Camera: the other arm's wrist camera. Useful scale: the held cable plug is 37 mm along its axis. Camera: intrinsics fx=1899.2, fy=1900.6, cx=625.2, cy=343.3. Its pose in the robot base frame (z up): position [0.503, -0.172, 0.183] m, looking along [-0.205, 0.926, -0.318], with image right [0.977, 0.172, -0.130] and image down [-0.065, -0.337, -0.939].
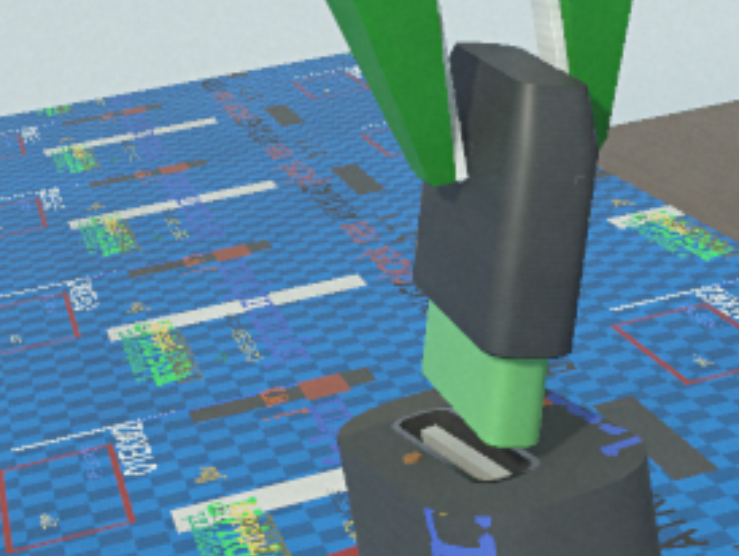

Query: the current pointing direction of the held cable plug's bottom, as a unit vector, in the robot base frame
[-0.26, -0.07, -0.96]

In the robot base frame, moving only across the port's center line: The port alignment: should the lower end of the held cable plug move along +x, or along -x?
-x

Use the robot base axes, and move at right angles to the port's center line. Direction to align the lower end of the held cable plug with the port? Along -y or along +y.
-y

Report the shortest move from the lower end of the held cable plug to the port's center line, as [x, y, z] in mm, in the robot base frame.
[-1.9, -1.1, 0.0]

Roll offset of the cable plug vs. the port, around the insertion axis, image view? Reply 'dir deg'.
cw 6

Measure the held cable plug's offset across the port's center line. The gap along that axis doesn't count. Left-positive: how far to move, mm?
2 mm

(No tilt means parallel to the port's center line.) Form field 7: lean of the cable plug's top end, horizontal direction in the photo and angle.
Right, 15°

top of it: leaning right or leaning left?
right

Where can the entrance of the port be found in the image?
(463, 443)

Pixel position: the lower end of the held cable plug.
(477, 406)

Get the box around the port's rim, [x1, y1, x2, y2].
[401, 410, 529, 480]

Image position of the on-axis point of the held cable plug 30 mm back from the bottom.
(510, 132)

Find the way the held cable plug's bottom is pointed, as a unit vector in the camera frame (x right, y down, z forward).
[-0.14, 0.94, 0.30]

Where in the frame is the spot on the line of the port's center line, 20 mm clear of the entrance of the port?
(432, 266)

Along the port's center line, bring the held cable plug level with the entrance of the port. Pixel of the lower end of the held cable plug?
(482, 438)

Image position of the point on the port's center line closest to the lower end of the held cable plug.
(457, 411)

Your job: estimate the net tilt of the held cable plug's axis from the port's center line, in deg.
15°
